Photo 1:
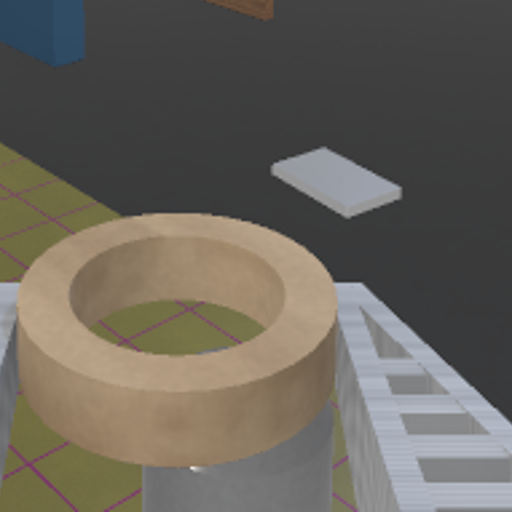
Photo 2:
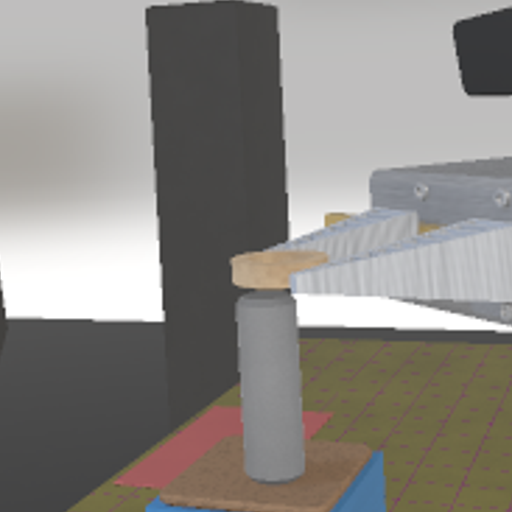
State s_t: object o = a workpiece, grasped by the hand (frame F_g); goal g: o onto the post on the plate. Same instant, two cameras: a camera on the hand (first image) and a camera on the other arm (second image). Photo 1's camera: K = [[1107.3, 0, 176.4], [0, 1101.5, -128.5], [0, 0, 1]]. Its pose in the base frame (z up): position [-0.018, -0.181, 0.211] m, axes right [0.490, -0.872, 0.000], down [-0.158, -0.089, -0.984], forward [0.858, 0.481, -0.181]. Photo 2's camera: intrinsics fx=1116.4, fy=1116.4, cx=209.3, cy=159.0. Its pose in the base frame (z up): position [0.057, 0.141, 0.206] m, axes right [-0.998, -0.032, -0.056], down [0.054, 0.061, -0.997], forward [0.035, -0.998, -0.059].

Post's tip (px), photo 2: (265, 295)
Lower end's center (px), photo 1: (177, 359)
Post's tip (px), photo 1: (237, 391)
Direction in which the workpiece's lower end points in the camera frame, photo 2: [0.06, 1.00, 0.06]
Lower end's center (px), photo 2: (281, 280)
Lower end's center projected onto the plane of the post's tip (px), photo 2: (281, 296)
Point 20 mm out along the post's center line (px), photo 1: (240, 162)

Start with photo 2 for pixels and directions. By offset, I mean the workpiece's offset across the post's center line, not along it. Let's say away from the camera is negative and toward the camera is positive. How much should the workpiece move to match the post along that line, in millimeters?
-3.3 mm
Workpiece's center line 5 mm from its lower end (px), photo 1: (177, 301)
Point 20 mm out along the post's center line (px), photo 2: (261, 218)
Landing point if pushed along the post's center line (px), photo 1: (177, 406)
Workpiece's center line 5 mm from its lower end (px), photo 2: (280, 261)

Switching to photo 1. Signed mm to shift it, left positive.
-4.9 mm

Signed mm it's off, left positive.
4.9 mm

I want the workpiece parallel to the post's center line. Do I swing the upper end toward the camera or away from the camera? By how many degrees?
0 deg
